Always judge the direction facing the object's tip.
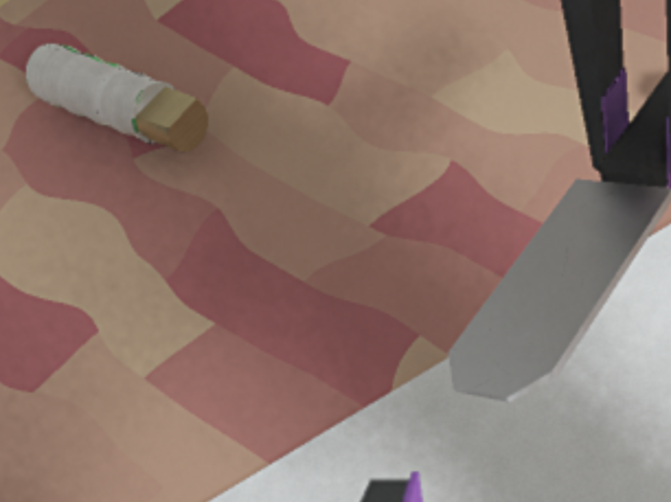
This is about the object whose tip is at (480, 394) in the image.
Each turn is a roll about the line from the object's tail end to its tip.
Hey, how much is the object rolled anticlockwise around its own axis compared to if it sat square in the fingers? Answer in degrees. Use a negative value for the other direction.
13
